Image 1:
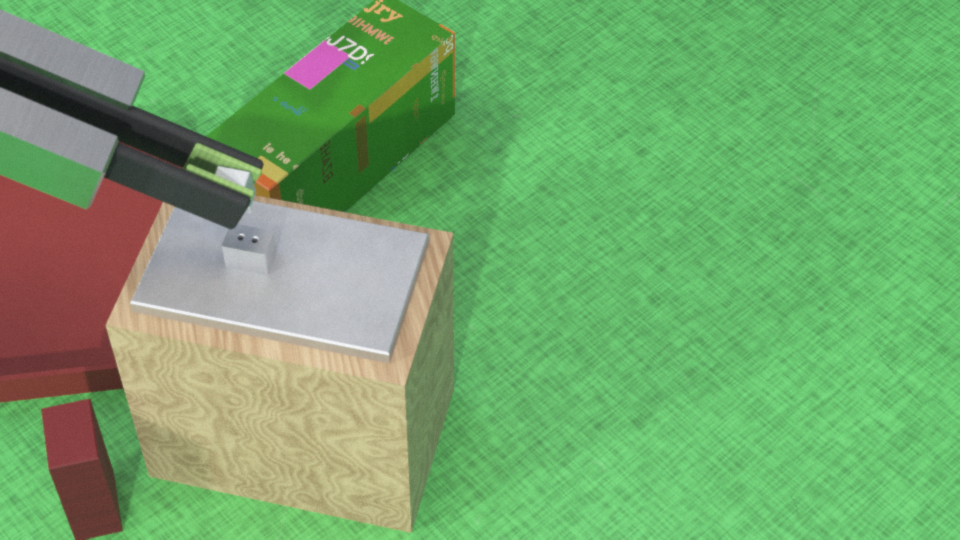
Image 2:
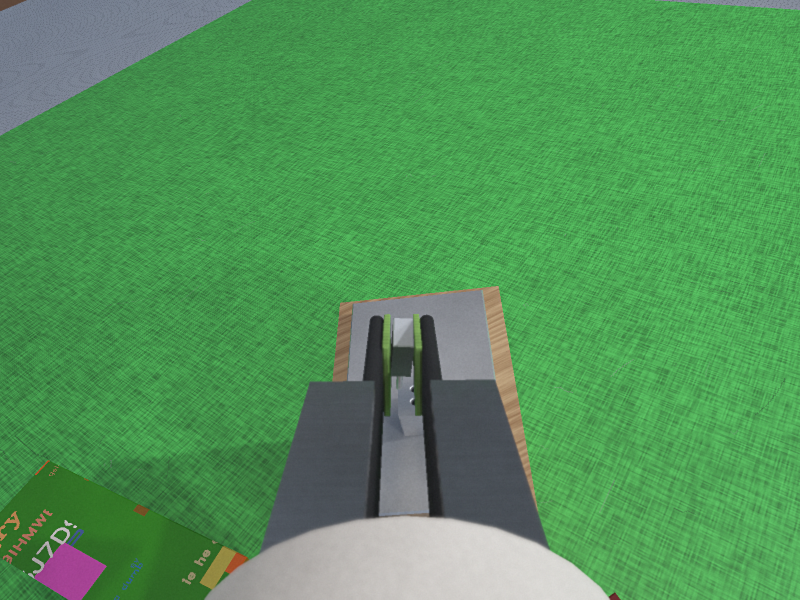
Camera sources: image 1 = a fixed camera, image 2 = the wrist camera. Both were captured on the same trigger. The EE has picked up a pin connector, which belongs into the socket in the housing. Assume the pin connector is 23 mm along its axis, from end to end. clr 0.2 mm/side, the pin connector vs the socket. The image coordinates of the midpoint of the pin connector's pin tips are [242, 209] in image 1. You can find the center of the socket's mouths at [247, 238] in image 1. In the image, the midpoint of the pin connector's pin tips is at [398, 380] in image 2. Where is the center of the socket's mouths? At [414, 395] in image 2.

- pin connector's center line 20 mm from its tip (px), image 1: [232, 181]
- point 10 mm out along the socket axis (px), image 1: [244, 220]
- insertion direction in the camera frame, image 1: [-0.01, 0.62, 0.79]
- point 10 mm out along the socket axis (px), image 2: [410, 376]
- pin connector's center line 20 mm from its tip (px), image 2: [402, 339]
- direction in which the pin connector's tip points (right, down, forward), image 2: [-0.06, 0.71, 0.70]
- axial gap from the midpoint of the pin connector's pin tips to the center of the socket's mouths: 11.2 mm
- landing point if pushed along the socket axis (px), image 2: [403, 400]
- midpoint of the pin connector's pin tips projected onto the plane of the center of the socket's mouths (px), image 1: [245, 230]

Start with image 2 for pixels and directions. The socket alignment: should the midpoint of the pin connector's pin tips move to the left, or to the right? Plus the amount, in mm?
right, 3.8 mm

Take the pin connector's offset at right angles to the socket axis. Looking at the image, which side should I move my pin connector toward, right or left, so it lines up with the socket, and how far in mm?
Right, 3.8 mm

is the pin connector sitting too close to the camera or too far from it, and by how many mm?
too close to the camera, 1.3 mm

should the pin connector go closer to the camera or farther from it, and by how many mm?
farther from the camera, 1.3 mm

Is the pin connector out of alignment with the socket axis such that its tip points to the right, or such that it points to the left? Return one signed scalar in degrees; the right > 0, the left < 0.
-12

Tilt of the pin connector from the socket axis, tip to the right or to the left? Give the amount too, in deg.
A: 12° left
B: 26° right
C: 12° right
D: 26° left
A

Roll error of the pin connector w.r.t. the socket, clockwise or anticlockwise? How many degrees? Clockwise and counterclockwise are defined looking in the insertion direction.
0°

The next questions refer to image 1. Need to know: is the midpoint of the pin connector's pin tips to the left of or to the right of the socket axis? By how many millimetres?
left, 0.2 mm

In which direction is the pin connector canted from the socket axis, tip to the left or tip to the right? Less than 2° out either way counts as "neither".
right

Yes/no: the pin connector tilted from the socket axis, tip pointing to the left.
no
